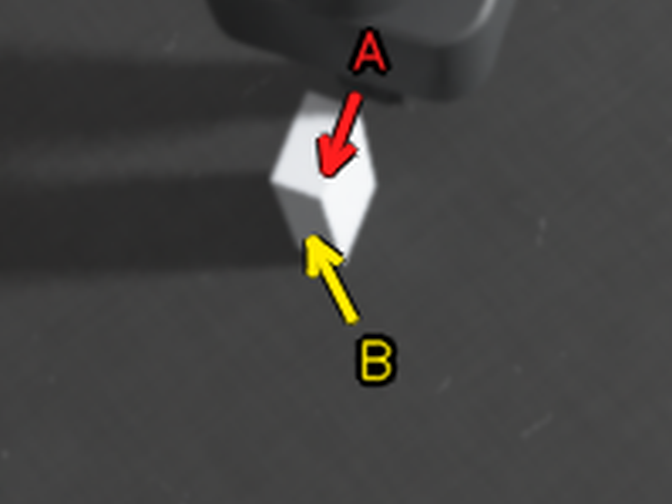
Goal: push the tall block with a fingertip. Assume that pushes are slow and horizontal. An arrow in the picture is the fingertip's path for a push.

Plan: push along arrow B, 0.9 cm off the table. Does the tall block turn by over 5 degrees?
Yes.
